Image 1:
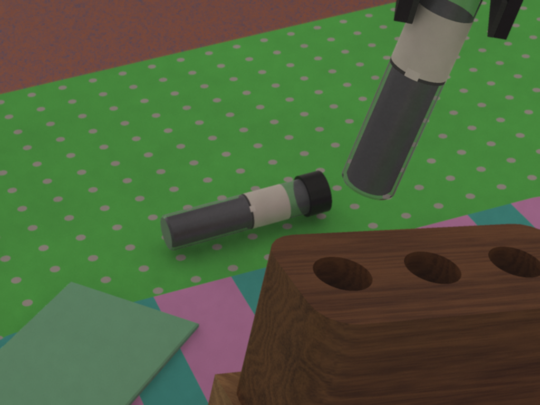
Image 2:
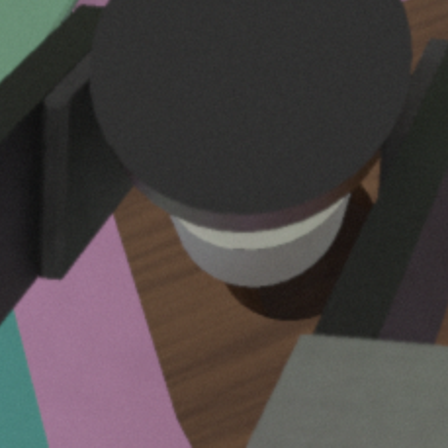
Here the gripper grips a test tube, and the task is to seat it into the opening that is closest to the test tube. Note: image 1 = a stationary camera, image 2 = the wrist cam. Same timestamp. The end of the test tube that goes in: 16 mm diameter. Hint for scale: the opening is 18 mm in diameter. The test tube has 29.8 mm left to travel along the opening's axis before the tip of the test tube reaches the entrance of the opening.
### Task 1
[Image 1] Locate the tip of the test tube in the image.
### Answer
(367, 185)
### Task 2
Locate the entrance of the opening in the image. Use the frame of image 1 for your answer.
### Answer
(342, 273)
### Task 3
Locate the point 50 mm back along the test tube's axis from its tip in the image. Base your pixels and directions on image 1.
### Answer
(436, 28)
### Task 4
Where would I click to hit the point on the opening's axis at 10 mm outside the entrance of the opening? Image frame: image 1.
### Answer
(350, 244)
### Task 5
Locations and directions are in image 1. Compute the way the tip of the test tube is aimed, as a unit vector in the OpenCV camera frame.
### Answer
[-0.33, 0.82, 0.46]
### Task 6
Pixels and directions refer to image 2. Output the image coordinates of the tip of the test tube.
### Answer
(261, 203)
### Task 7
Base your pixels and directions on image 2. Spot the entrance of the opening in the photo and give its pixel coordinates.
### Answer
(298, 239)
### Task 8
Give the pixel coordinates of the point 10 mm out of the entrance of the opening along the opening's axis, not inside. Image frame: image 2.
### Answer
(287, 227)
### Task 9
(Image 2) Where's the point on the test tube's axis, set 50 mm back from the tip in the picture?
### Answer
(258, 123)
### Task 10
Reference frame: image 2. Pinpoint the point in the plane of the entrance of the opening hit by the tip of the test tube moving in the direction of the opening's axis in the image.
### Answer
(297, 240)
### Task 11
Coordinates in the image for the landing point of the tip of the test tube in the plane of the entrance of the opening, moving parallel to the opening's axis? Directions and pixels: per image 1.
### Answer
(342, 273)
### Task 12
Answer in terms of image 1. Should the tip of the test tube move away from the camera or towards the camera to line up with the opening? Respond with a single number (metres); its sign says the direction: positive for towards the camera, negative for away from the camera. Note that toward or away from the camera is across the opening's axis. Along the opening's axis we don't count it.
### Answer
0.000
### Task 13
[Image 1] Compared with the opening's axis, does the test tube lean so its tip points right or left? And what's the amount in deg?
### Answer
Left, 8°
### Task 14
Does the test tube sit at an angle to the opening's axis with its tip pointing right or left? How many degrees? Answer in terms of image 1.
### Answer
Left, 8°
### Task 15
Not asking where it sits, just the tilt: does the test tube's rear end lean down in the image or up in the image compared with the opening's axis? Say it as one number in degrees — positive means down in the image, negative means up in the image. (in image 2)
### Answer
+1
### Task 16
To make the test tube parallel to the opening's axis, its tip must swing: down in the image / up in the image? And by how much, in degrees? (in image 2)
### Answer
Down, 1°
